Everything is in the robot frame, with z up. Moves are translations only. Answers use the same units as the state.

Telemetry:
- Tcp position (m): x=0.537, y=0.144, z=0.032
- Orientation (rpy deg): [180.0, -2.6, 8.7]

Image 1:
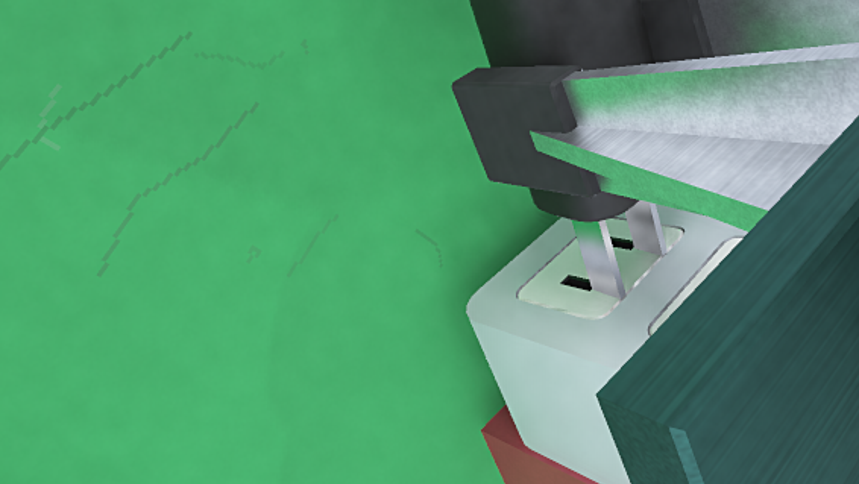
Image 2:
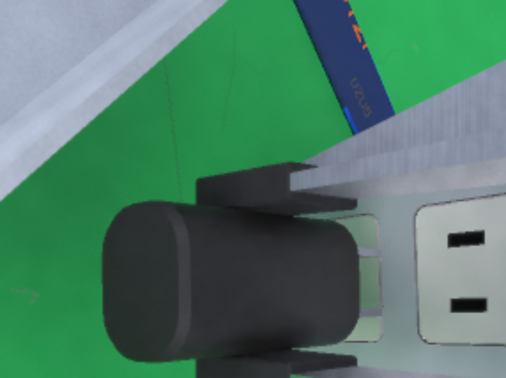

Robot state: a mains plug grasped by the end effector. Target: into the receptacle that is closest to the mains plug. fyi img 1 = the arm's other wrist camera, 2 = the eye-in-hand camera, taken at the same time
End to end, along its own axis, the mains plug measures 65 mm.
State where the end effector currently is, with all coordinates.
x=0.537, y=0.144, z=0.032

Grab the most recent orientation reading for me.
[180.0, -2.6, 8.7]
